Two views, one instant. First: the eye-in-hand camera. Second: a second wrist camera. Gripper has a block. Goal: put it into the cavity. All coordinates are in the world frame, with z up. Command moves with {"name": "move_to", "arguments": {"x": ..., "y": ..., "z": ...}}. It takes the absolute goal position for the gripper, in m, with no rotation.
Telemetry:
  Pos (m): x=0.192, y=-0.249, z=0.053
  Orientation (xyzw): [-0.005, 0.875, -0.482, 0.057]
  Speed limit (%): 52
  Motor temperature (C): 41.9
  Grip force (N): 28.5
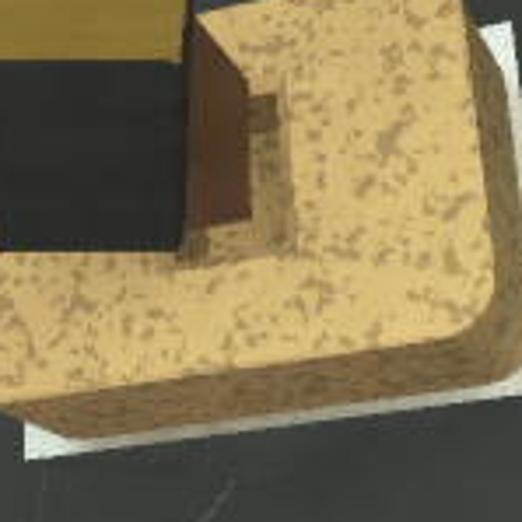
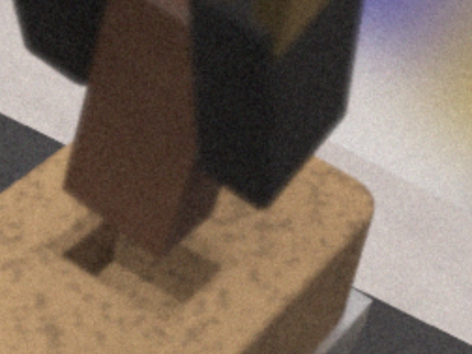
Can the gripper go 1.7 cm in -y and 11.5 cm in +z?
{"name": "move_to", "arguments": {"x": 0.192, "y": -0.266, "z": 0.168}}
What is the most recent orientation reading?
[-0.005, 0.875, -0.482, 0.057]
